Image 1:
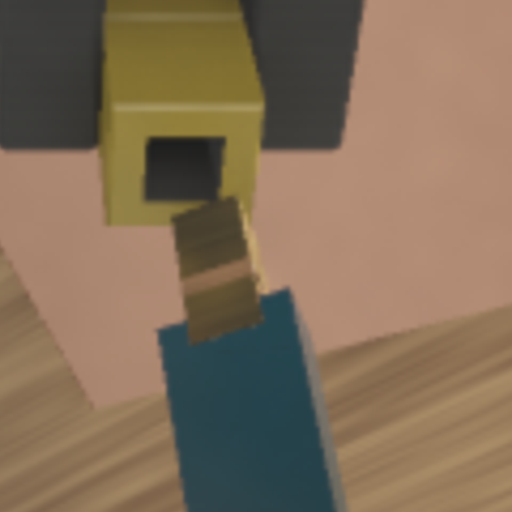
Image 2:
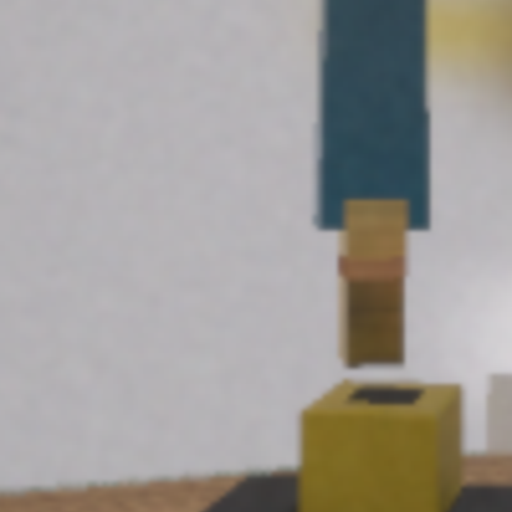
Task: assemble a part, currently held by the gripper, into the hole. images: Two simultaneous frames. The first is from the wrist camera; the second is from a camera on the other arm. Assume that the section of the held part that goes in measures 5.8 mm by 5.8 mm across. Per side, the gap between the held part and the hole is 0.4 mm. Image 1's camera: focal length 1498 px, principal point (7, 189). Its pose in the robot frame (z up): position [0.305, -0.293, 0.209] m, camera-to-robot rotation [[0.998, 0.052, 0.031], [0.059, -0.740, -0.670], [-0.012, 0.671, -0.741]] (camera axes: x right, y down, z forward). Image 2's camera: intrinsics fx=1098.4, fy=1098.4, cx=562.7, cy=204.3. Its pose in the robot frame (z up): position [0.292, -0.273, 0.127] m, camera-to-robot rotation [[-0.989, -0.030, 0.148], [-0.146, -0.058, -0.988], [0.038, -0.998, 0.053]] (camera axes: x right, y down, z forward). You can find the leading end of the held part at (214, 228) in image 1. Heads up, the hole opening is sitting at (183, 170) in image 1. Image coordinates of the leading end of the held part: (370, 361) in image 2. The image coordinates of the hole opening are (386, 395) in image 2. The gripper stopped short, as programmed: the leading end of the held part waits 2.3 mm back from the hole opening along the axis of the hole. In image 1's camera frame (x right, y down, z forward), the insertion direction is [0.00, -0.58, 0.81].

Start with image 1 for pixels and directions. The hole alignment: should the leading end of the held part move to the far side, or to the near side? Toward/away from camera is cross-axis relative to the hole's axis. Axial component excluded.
Near side
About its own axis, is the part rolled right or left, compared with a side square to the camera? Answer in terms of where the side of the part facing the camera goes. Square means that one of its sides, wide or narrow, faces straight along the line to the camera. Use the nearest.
Left
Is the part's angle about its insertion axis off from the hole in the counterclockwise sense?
Yes.
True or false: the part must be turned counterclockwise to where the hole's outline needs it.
False
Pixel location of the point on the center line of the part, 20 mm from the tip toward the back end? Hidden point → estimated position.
(245, 392)
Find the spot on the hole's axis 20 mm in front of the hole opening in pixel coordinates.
(209, 325)
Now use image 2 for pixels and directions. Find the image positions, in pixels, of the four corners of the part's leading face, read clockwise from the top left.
(337, 356), (394, 354), (404, 365), (345, 368)
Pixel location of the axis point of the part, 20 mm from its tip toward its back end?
(371, 161)
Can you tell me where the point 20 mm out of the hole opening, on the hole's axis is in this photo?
(387, 187)
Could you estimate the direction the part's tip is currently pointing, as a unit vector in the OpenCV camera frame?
[-0.02, 1.00, 0.06]
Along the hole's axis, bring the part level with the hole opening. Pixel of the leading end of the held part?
(370, 384)
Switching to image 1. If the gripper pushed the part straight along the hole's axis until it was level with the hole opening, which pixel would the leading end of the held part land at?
(211, 212)
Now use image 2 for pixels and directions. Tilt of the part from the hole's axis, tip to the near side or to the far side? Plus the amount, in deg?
0.0 deg
